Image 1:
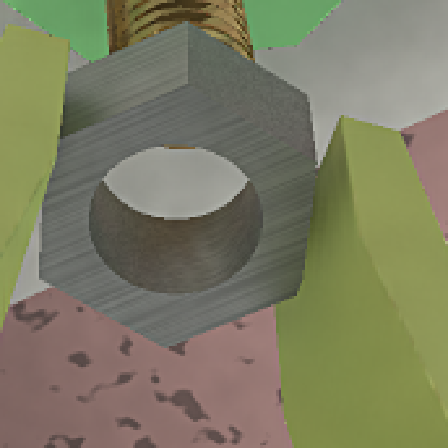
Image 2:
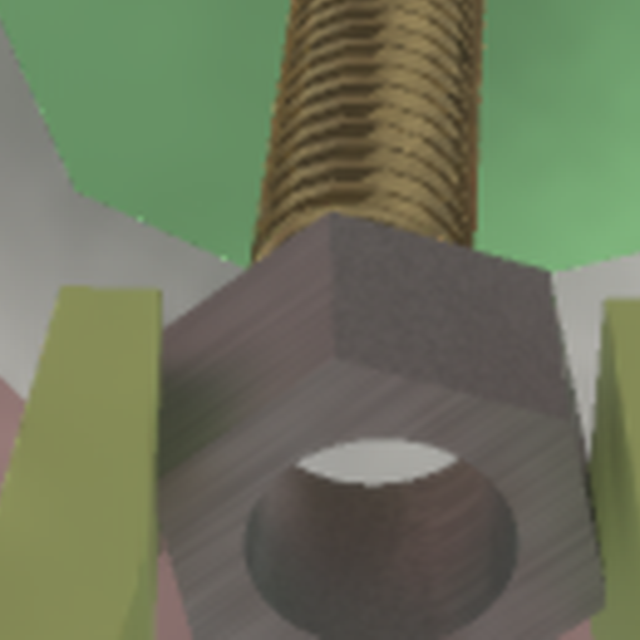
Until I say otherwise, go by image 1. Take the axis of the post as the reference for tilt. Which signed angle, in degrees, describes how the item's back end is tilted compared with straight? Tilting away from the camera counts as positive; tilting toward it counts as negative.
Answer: -5°

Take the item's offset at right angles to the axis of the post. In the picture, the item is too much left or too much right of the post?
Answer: Too much left

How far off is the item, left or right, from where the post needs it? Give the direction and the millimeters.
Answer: 1 mm left

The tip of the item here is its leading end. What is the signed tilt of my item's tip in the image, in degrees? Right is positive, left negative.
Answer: 4°
